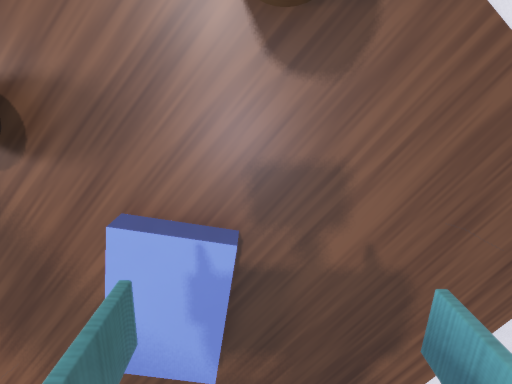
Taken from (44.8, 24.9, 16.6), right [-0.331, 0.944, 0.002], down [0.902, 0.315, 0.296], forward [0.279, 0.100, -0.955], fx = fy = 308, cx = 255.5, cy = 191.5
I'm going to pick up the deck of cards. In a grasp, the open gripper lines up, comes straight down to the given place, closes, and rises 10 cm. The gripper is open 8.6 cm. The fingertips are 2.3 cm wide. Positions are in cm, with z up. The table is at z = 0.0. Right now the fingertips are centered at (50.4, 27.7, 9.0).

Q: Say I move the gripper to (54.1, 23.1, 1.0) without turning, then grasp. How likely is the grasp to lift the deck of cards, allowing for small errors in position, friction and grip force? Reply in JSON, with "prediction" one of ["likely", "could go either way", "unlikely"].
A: {"prediction": "likely"}

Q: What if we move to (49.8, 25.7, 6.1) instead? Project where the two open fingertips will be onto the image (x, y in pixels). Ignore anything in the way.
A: (114, 232) and (345, 239)

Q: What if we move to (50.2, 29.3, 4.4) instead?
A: (211, 247) and (405, 253)

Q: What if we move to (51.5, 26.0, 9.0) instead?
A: (73, 325) and (360, 332)

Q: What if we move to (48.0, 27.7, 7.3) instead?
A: (171, 218) and (434, 226)

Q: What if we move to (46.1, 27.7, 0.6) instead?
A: (214, 136) and (379, 142)

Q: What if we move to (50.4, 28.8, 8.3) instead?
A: (177, 307) and (444, 314)

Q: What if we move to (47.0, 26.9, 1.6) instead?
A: (191, 151) and (366, 156)
